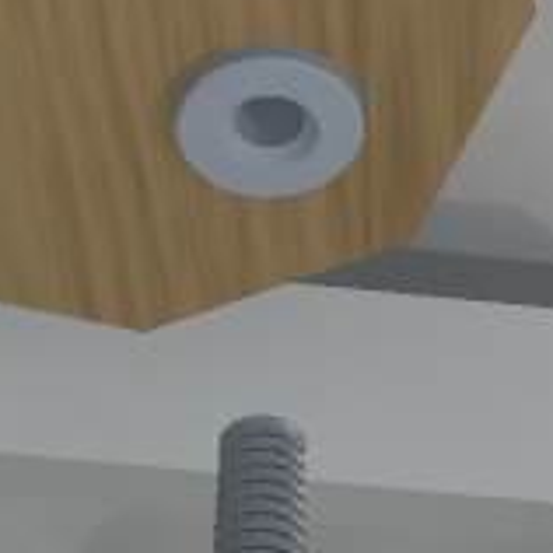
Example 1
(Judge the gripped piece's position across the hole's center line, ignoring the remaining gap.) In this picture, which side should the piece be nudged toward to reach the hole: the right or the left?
It should be nudged toward the right.

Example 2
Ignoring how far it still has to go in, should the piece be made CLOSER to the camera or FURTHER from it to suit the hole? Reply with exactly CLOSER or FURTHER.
FURTHER

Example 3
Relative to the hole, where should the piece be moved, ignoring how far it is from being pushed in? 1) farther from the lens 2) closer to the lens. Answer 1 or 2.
1

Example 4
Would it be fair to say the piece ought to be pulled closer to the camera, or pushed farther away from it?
pushed
